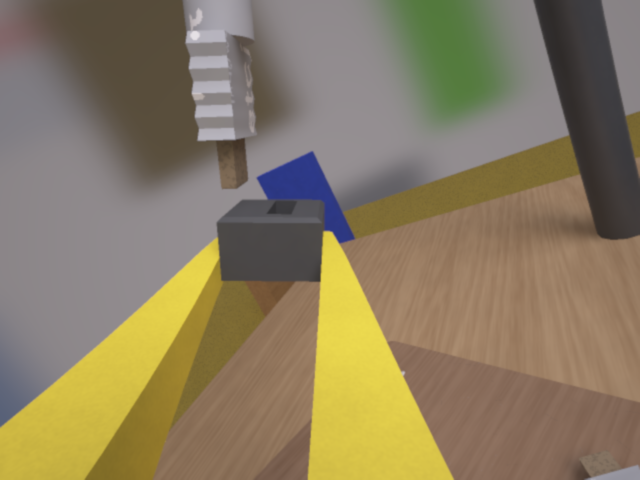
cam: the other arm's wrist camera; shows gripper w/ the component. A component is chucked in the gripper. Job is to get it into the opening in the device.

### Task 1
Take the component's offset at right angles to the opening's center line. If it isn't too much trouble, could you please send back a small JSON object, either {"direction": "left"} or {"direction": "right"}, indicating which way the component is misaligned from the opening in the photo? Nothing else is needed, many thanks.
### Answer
{"direction": "left"}
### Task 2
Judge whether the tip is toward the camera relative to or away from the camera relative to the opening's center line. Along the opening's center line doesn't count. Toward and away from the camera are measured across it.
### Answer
Away
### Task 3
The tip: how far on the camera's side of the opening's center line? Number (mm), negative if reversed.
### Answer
-16
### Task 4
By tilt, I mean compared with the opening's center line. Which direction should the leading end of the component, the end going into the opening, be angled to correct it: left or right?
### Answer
left
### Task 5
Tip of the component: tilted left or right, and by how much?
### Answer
Right by 2°
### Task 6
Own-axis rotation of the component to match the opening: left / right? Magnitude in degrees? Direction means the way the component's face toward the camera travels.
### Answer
0°
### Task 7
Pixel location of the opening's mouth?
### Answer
(283, 206)
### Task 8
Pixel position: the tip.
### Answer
(235, 184)
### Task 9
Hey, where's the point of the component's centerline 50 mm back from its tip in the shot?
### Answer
(221, 37)
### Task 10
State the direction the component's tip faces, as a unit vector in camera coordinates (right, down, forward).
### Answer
[0.03, 0.96, 0.29]
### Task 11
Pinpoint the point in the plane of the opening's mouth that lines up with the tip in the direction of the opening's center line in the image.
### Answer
(236, 199)
